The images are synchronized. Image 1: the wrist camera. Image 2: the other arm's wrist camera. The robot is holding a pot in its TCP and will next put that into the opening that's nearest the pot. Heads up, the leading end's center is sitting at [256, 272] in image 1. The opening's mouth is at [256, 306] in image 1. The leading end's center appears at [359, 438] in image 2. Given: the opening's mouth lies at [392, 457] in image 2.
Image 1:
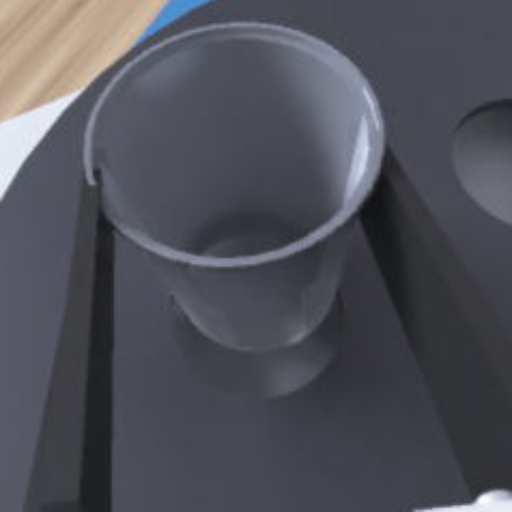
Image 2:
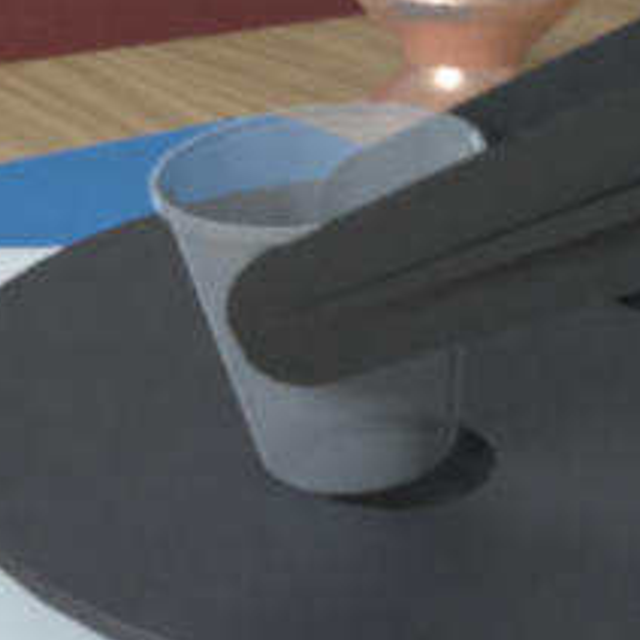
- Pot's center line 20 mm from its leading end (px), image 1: [247, 221]
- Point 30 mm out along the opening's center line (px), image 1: [259, 241]
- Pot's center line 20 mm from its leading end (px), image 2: [344, 334]
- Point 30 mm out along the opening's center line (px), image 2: [392, 292]
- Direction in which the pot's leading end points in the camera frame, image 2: [0.07, 0.80, 0.59]
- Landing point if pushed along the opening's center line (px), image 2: [359, 451]
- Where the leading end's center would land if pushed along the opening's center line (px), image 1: [256, 277]
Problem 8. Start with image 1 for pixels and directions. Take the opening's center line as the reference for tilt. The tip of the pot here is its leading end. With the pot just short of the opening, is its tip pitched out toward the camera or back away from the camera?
Out toward the camera
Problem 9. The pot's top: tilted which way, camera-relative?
Away from the camera.
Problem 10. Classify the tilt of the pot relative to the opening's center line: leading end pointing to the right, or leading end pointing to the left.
Right
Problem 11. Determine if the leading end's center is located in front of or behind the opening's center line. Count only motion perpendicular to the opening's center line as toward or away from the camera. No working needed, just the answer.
Behind
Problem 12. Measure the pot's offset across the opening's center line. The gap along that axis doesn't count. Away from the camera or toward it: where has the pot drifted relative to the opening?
Away from it
